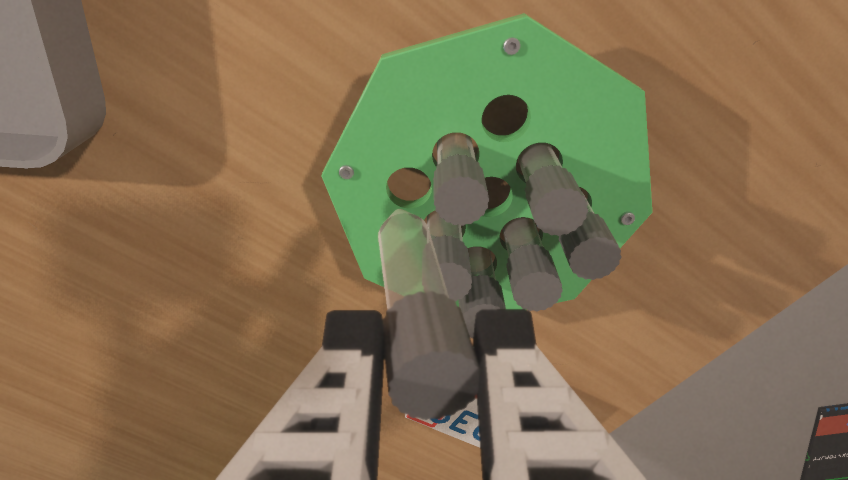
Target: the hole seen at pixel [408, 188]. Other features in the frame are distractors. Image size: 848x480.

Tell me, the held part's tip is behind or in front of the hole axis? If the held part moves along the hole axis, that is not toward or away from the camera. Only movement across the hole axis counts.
In front

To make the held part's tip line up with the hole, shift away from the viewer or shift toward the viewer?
Away

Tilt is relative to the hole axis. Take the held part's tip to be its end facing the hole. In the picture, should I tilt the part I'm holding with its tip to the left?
No

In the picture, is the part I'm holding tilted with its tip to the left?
Yes

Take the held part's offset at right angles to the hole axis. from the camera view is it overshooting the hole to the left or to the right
to the left

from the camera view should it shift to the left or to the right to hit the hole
to the right

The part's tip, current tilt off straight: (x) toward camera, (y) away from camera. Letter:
y

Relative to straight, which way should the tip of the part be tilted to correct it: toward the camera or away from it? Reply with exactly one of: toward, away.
toward
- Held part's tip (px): (399,214)
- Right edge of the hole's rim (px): (431,190)
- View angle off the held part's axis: 29°
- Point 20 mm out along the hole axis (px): (406,219)
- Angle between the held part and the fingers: 20°
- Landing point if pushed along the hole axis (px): (405,147)
